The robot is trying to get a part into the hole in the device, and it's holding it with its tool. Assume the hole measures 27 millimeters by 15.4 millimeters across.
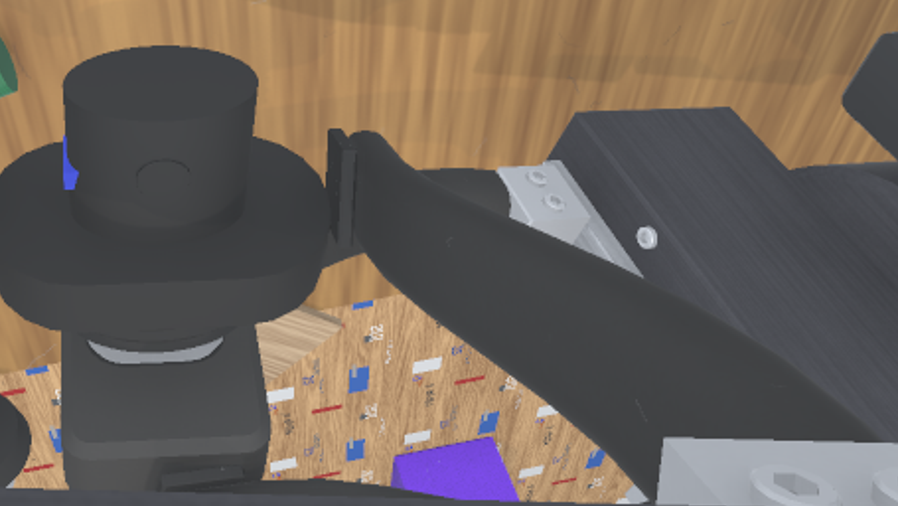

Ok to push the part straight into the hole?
Yes. It's lined up and straight, so push it straight in.
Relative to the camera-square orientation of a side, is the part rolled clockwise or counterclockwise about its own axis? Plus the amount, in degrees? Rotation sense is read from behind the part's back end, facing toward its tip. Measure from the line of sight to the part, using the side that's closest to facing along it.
5° counterclockwise
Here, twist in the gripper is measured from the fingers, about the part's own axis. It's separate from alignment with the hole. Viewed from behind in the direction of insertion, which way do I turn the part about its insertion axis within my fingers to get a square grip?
Clockwise
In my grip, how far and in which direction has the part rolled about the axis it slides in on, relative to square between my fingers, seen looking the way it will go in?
5° counterclockwise
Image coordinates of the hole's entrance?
(155, 329)
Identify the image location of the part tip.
(155, 329)
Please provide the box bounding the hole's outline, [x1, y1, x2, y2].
[84, 295, 225, 366]
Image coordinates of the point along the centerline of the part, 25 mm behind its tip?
(157, 244)
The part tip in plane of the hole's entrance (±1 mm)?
yes
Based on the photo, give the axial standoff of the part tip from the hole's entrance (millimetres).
0.2
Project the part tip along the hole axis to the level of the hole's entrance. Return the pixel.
(155, 329)
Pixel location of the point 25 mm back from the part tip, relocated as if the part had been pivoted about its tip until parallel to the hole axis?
(157, 244)
